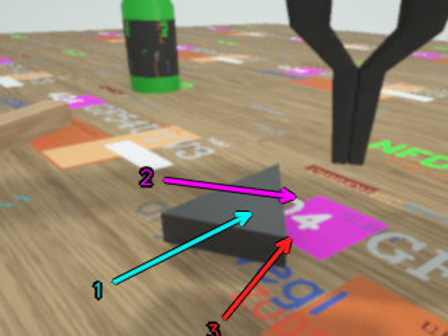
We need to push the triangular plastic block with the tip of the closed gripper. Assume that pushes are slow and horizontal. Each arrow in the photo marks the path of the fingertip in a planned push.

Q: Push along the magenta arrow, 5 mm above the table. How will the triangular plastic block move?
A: It slides, and turns clockwise by about 35° (seen from above).
